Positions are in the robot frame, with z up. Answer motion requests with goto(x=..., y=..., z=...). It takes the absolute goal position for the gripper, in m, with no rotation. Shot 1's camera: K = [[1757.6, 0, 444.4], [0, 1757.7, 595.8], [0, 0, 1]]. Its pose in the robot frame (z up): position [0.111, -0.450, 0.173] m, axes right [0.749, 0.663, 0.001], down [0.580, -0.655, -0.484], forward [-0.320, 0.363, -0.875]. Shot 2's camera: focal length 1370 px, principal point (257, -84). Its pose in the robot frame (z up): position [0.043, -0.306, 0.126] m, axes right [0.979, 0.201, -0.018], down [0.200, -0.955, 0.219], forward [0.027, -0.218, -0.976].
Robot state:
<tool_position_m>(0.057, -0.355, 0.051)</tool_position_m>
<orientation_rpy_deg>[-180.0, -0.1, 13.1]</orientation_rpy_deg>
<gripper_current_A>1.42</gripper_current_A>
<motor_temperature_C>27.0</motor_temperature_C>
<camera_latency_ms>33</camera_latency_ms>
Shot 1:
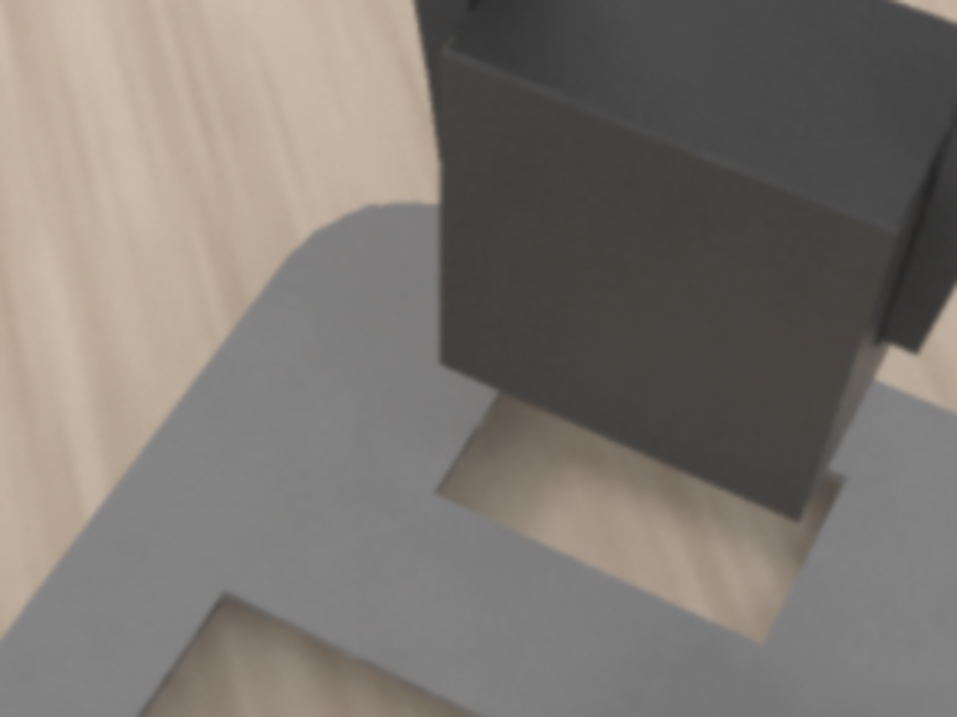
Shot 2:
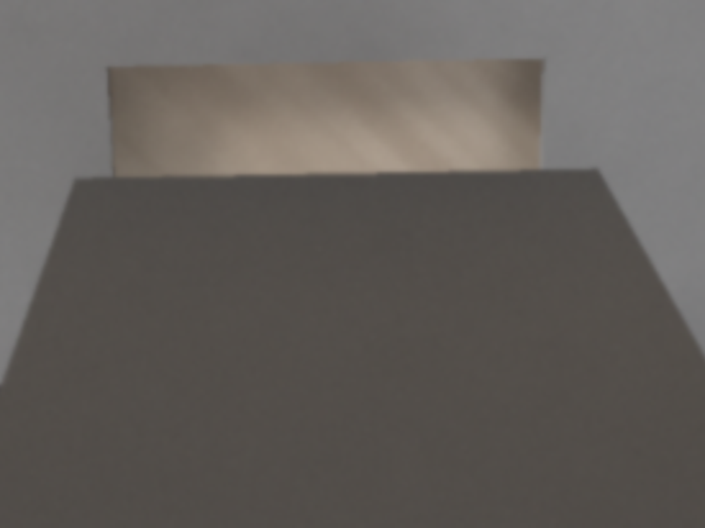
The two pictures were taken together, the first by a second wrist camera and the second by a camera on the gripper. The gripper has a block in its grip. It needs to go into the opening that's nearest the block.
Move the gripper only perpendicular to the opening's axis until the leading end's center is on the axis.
goto(x=0.057, y=-0.355, z=0.051)

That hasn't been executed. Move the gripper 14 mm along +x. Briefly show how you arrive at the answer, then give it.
Now at (0.057, -0.355, 0.051)
Move by (0.014, 0.000, 0.000)
x: 0.057 + 0.014 = 0.071
y: -0.355 + 0.000 = -0.355
z: 0.051 + 0.000 = 0.051
Final answer: goto(x=0.071, y=-0.355, z=0.051)
